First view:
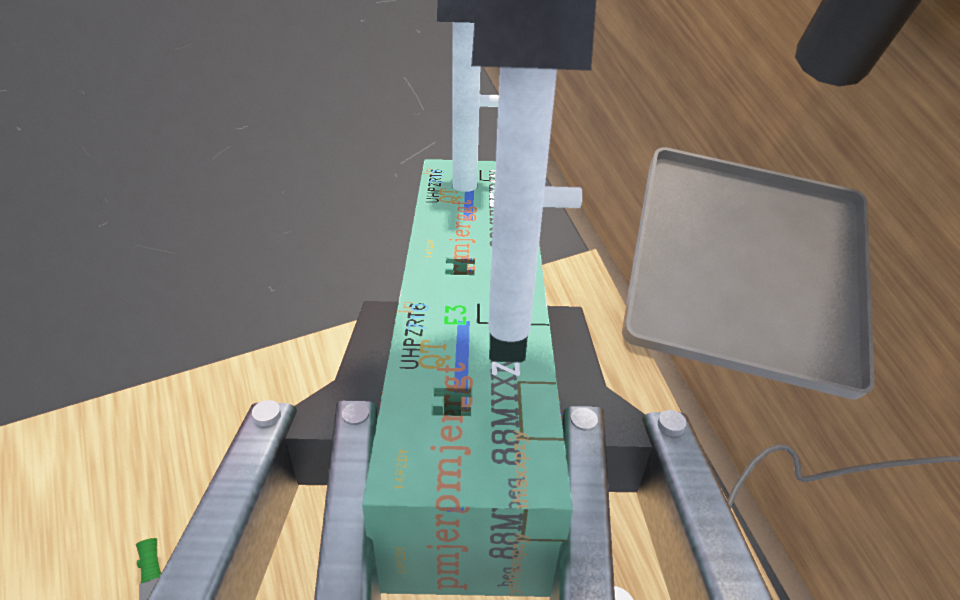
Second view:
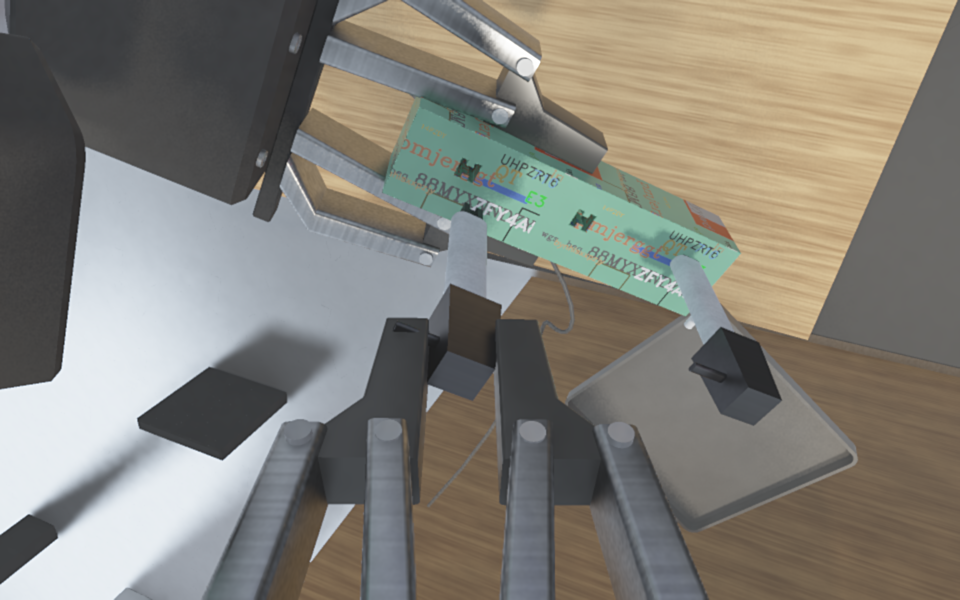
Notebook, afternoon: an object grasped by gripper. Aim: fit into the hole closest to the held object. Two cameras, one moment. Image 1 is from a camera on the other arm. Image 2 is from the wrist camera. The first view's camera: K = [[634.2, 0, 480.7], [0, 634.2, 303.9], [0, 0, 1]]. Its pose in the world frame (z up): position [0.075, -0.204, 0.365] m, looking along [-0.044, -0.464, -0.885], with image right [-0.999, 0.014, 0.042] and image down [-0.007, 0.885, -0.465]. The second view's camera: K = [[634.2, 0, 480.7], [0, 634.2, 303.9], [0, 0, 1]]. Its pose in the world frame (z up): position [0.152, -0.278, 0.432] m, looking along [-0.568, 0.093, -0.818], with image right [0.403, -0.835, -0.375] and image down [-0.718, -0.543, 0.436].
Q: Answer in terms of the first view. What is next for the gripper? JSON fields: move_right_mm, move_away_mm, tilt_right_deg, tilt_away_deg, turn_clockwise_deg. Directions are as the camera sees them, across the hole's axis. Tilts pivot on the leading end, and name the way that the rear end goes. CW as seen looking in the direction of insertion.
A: {"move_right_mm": -8.4, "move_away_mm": -4.8, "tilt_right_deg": 0, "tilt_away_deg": 2, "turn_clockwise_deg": -1}
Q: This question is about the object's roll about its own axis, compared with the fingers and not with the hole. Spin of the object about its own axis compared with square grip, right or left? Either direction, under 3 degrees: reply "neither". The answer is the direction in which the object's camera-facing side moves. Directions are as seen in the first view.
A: left
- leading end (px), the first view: (506, 352)
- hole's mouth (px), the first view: (452, 400)
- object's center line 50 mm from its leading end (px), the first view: (531, 21)
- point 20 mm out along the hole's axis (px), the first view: (452, 300)
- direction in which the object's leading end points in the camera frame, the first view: [-0.03, 0.78, 0.63]
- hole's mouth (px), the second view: (467, 170)
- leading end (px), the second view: (469, 211)
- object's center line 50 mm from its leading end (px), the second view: (463, 321)
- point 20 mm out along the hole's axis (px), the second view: (467, 205)
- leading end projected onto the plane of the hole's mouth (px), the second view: (469, 200)
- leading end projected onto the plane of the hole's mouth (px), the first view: (504, 381)
